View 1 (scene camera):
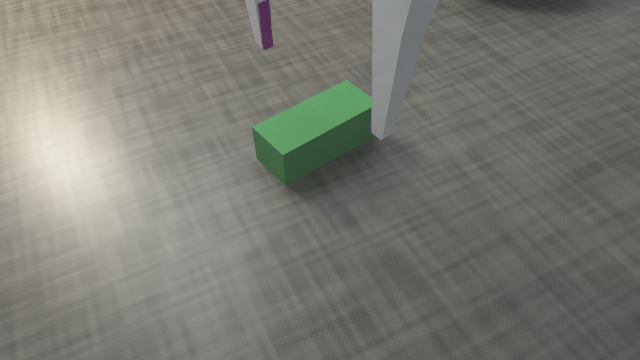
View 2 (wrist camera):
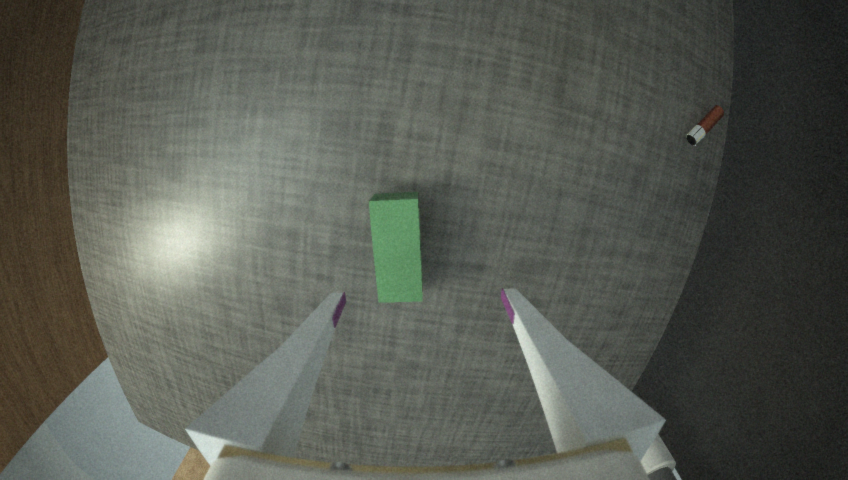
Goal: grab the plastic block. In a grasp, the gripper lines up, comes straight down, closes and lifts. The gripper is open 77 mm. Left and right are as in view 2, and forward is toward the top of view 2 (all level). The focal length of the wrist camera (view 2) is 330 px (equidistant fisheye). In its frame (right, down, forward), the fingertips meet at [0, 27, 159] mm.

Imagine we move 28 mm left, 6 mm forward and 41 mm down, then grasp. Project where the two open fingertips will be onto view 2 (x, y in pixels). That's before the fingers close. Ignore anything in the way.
[315, 254] and [440, 251]

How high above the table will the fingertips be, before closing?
11 mm

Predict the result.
It's held firmly, and lifts cleanly.

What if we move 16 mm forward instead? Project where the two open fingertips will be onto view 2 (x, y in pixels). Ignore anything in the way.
[342, 267] and [504, 263]

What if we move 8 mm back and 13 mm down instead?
[352, 298] and [494, 294]

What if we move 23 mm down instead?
[354, 277] and [492, 273]

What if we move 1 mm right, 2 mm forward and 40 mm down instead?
[360, 262] and [488, 259]
